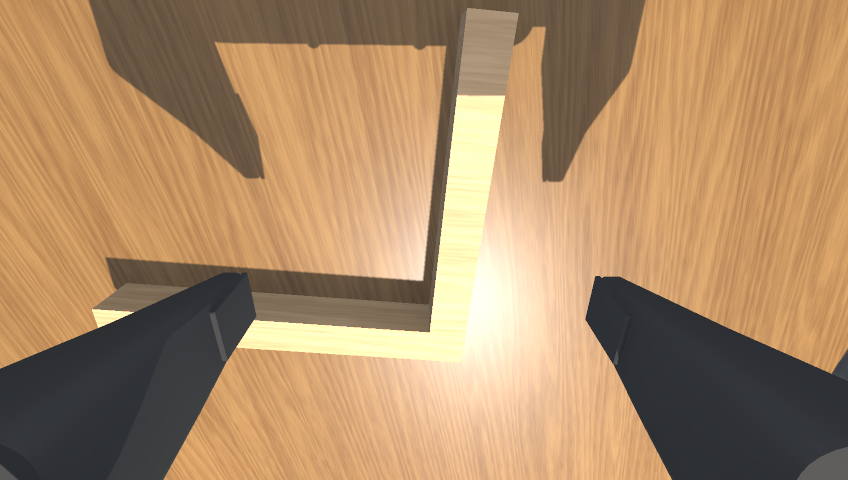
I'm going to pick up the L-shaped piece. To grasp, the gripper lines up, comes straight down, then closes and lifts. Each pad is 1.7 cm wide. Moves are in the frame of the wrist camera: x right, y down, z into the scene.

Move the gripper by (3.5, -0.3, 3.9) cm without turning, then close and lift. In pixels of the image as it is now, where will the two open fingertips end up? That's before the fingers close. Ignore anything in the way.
(375, 275) and (631, 277)

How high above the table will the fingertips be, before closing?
1.1 cm

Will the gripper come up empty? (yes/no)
no
